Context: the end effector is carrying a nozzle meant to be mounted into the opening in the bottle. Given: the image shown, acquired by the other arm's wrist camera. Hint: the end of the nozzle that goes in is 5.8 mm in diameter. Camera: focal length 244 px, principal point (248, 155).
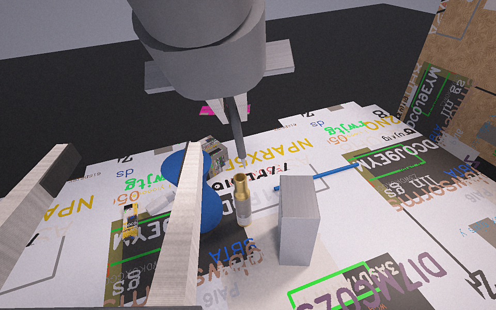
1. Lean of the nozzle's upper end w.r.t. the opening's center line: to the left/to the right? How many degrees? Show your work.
Tip at (244, 168)
50 mm back along its center line: (237, 133)
If it were straight, that would be at (241, 133)
The difference has a component of 3.9 px to the left
At about 0.98 px/mm, that's 3.9 / 0.98 = 4.0 mm
Its upper end leans asin(4.0 / 50) = 5° that way, so its tip points to the right
Final answer: 5° left
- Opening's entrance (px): (239, 177)
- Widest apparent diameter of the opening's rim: 11 px
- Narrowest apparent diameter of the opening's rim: 8 px
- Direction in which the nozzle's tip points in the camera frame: [0.14, 0.75, 0.65]
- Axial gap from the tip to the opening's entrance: 8.9 mm
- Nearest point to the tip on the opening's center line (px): (239, 171)
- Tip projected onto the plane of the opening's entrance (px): (245, 173)
